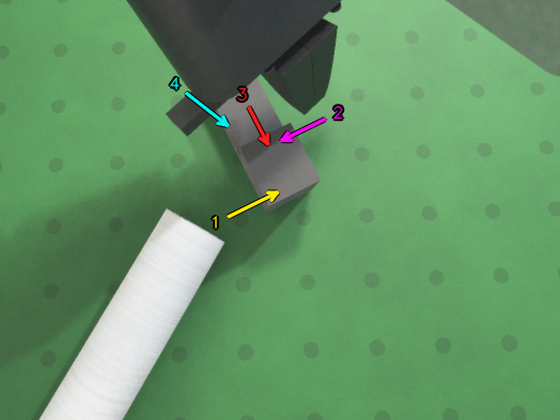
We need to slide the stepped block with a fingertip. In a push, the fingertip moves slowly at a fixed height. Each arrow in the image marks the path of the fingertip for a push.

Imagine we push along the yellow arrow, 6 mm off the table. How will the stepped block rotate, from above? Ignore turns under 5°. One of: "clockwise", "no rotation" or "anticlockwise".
anticlockwise
